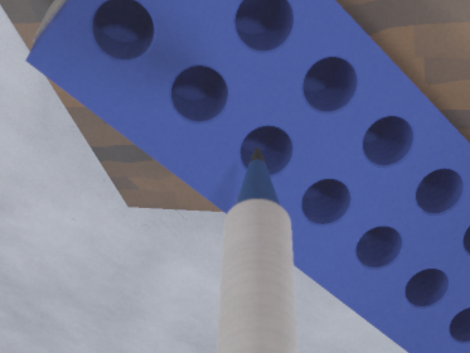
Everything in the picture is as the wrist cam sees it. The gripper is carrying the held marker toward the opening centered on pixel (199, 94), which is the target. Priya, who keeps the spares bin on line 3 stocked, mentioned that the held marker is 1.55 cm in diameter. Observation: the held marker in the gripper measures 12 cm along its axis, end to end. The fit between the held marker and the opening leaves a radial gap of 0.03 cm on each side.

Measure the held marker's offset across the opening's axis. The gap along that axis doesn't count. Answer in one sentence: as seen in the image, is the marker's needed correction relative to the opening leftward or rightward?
Its needed correction is leftward.

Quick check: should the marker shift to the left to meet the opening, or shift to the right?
It should shift to the left.

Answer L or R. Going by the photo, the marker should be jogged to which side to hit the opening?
L

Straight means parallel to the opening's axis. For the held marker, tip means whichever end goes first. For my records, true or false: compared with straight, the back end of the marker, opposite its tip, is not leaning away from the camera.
False

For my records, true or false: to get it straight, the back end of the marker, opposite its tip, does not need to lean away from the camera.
True

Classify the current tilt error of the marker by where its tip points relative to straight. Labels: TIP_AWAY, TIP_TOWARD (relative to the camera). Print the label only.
TIP_TOWARD

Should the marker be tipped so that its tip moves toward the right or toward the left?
Its tip should move toward the left.

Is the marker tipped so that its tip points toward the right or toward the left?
Its tip points toward the right.

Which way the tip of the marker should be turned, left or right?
It should be turned to the left.

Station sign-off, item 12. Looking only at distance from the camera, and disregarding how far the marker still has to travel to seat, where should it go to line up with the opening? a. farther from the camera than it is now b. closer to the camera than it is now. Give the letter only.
b

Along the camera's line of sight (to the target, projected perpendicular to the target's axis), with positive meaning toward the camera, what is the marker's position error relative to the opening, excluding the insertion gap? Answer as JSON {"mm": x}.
{"mm": -12.4}

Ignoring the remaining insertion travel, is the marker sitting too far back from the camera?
Yes.
